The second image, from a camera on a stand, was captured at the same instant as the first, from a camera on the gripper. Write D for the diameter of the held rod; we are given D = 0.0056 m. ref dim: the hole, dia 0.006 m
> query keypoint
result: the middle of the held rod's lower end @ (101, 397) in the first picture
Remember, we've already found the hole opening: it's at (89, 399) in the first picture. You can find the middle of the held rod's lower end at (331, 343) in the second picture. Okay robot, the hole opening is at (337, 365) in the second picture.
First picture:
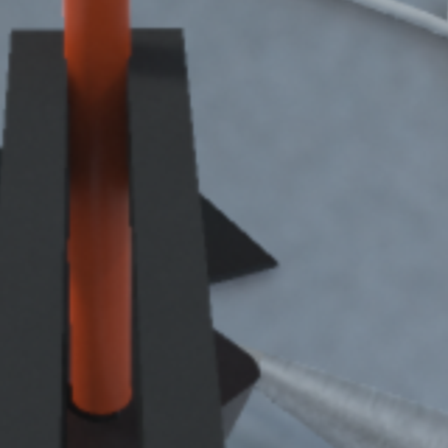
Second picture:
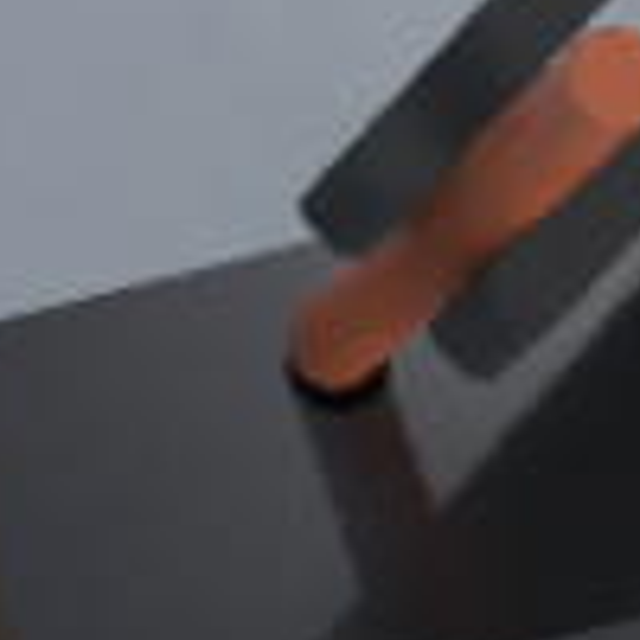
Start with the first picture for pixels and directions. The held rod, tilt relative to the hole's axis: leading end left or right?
right

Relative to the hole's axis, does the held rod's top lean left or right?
left

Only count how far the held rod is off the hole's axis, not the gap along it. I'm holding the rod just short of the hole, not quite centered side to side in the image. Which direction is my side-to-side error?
Rightward.

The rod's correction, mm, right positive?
-1.0 mm

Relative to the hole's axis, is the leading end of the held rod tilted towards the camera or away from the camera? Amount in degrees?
7.3° away

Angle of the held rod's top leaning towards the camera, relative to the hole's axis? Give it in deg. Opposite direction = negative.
7.3
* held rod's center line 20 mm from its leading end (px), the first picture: (99, 223)
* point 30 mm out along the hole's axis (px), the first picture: (208, 147)
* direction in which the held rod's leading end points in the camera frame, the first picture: [0.01, 0.87, 0.50]
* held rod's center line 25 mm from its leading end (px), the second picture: (448, 233)
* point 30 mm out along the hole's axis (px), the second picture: (322, 116)
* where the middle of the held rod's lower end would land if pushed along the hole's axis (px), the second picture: (331, 352)
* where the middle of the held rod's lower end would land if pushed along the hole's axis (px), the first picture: (97, 405)

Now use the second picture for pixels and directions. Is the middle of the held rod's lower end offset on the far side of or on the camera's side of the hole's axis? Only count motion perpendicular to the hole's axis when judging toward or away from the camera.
far side

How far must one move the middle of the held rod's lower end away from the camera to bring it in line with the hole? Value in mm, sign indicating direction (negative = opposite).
-0.9

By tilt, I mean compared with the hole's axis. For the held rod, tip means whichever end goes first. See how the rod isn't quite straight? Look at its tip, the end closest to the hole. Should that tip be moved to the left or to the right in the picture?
Right
